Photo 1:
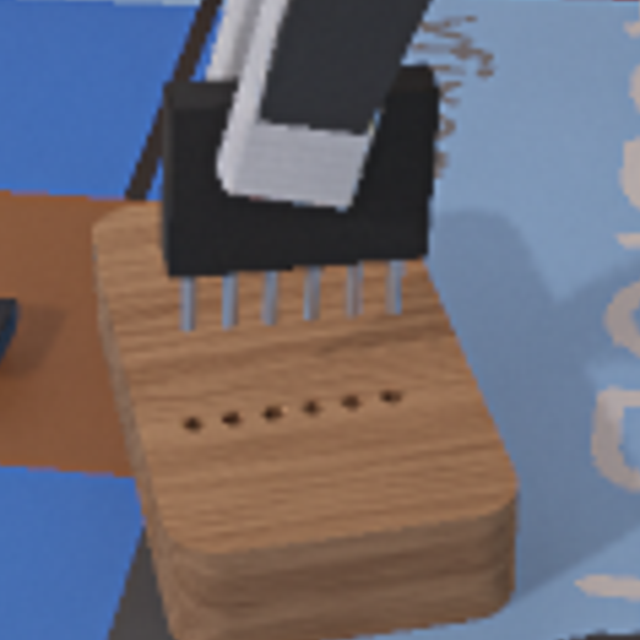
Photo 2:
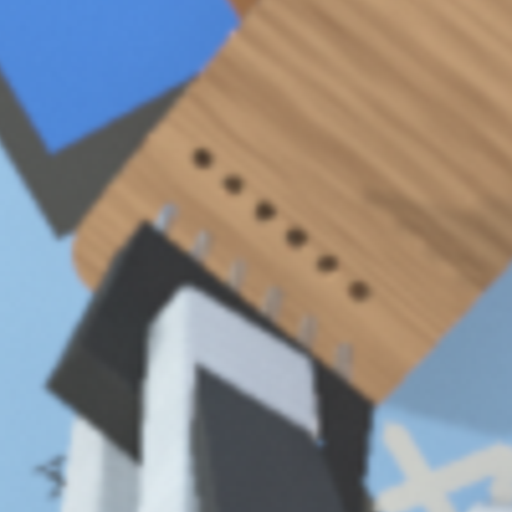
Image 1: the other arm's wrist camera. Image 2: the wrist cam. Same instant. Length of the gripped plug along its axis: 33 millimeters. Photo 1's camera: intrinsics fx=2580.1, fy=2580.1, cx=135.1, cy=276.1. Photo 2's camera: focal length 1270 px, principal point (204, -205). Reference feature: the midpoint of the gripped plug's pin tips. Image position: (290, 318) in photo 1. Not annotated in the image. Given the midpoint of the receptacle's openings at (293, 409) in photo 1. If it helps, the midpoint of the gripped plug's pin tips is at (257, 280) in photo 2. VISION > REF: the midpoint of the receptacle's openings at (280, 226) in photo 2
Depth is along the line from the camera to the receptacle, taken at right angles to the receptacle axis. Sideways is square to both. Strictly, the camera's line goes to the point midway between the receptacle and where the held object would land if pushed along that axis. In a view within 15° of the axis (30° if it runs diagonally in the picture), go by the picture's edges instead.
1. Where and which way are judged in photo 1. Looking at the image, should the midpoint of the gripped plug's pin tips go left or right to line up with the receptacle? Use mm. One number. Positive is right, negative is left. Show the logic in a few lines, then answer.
Leading end at (290, 318), receptacle at (293, 409)
Gap along the axis ≈ 14.1 mm
Pushed straight in, it lands at (293, 409)
Its miss has a component of 0.2 px left
Scale that way ≈ 7.98 px/mm
Offset = 0.2 / 7.98 = 0.0 mm
Answer: 0.0
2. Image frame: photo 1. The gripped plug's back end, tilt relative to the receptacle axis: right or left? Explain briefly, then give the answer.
Leading end at (290, 318)
10 mm back along its center line: (294, 251)
If it were straight, that would be at (289, 250)
The difference has a component of 4.9 px right
At about 8.33 px/mm, that's 4.9 / 8.33 = 0.6 mm
Its back end leans asin(0.6 / 10) = 3° that way, so its leading end points left
Answer: Right
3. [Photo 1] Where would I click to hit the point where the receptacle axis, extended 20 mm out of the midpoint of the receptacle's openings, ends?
(289, 278)
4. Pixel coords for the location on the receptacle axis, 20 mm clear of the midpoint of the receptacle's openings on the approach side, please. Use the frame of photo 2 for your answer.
(247, 306)
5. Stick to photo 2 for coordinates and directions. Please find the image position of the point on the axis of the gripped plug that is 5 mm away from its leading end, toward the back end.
(250, 304)
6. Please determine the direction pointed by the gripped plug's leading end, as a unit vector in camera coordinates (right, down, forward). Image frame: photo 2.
[0.21, -0.17, 0.96]
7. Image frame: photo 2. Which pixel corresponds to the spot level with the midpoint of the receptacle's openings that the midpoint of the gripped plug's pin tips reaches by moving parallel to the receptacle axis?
(280, 226)
